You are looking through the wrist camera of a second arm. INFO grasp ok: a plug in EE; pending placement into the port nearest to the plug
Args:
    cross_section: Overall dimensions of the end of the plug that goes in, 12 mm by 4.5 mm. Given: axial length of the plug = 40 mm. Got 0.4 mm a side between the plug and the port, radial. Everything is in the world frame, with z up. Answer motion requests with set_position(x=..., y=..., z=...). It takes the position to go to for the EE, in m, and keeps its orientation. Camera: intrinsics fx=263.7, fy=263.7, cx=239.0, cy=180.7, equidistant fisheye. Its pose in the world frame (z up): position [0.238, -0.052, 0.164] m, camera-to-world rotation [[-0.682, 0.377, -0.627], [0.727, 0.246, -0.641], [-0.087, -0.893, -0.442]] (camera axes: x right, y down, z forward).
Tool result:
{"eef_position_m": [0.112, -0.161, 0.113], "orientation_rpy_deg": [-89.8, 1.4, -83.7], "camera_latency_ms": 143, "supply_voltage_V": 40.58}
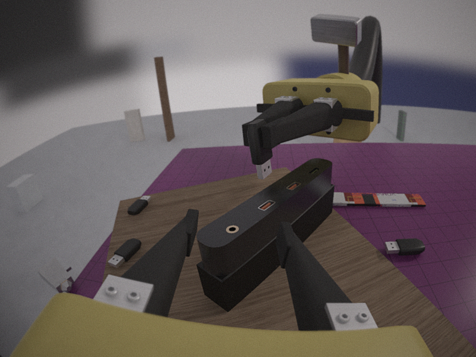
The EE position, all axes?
[0.112, -0.161, 0.113]
